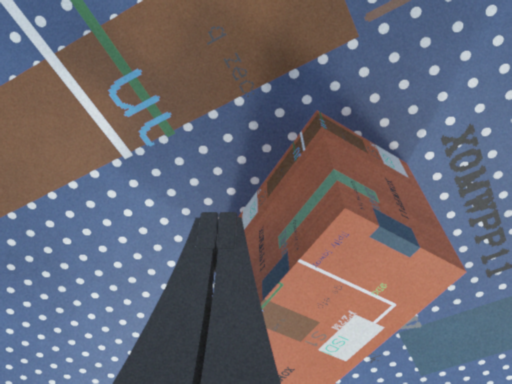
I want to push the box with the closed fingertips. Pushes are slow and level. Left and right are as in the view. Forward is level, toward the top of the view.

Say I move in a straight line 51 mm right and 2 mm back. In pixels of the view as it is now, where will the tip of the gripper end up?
[386, 227]

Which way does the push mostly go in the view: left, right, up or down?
right

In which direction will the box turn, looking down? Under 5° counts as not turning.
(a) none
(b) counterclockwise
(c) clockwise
c
